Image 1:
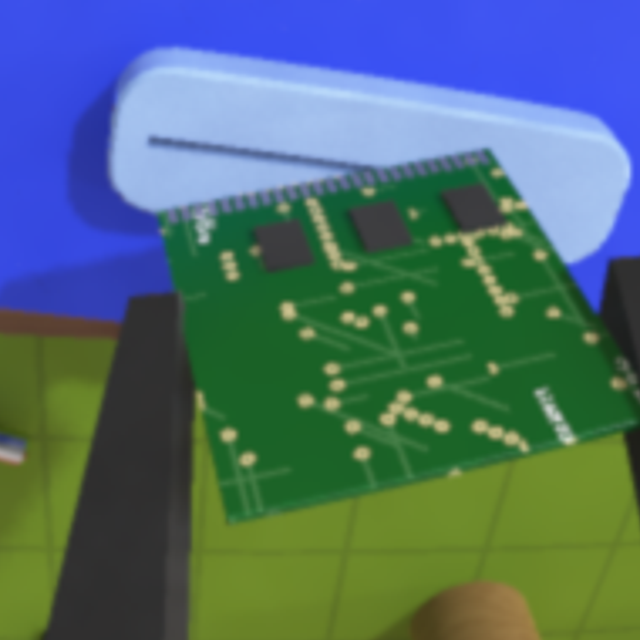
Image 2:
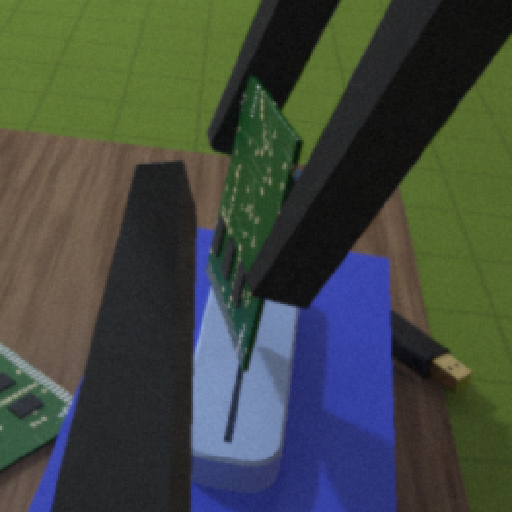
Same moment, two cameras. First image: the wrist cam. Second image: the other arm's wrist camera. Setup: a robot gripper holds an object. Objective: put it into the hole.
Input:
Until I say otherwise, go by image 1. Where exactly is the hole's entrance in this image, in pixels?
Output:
[303, 161]

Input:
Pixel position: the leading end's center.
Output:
[327, 181]

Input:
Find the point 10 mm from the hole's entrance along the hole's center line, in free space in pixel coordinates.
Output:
[310, 190]

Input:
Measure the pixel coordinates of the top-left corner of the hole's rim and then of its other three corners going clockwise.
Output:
[149, 136], [452, 177], [449, 187], [148, 147]

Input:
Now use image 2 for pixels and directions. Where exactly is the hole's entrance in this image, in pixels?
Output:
[239, 375]

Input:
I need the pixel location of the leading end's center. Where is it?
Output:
[225, 317]

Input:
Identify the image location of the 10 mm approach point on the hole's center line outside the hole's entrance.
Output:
[244, 345]

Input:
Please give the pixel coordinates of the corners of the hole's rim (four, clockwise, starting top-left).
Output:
[246, 319], [253, 320], [231, 442], [223, 440]

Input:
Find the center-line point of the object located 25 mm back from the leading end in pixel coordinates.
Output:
[244, 230]

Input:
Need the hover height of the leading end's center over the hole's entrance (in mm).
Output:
17.7

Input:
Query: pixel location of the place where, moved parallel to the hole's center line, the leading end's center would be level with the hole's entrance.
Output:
[217, 370]

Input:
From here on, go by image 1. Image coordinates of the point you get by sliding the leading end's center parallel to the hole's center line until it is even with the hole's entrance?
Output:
[313, 130]

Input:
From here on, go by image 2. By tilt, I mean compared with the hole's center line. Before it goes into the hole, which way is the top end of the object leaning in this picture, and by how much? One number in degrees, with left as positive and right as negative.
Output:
-4.5°

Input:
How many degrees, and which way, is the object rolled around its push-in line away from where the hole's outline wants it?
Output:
16.8° counterclockwise.

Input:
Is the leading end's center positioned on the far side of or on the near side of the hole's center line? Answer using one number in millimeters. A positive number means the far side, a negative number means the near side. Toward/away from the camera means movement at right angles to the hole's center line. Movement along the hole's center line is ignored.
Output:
0.6

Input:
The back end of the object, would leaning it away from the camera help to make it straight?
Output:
No

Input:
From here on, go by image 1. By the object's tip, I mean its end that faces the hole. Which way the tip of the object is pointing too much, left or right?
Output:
It points too much to the left.

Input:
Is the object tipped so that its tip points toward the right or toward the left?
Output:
Its tip points toward the left.

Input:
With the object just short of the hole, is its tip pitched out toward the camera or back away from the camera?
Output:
Out toward the camera

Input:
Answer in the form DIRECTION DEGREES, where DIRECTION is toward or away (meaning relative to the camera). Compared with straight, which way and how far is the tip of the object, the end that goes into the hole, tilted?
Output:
toward 7.2
